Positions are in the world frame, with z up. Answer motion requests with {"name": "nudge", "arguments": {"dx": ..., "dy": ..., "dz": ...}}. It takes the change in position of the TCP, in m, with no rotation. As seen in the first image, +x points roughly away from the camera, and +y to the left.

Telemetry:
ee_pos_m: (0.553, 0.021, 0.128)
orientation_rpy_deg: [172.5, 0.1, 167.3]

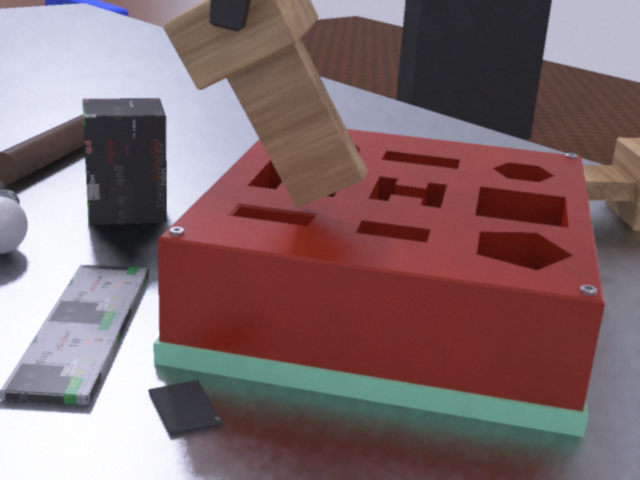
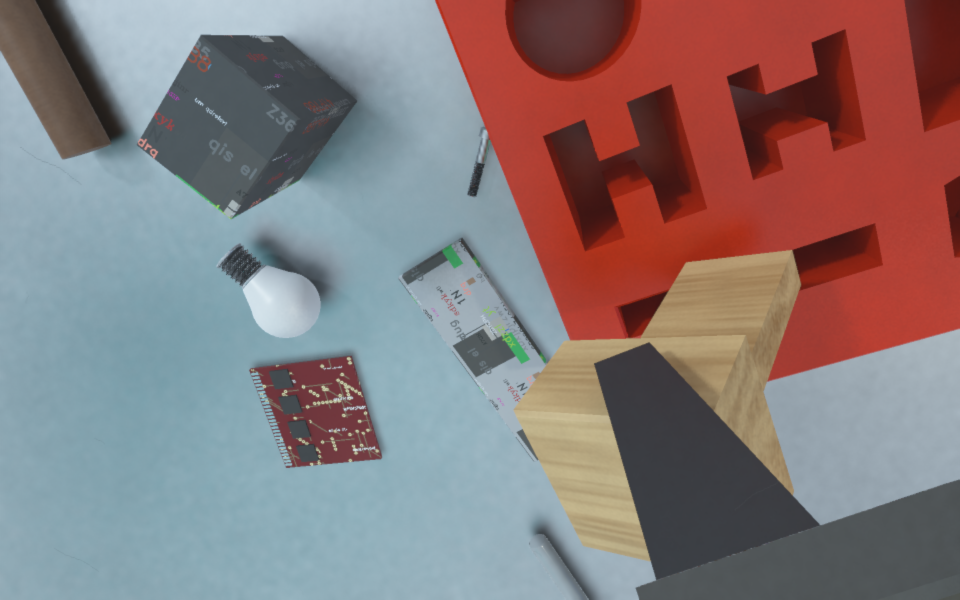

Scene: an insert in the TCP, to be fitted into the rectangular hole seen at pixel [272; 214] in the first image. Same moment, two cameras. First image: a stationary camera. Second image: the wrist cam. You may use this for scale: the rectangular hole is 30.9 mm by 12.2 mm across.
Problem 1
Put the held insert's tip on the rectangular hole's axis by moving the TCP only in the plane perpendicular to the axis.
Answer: {"name": "nudge", "arguments": {"dx": -0.004, "dy": 0.023, "dz": 0.000}}
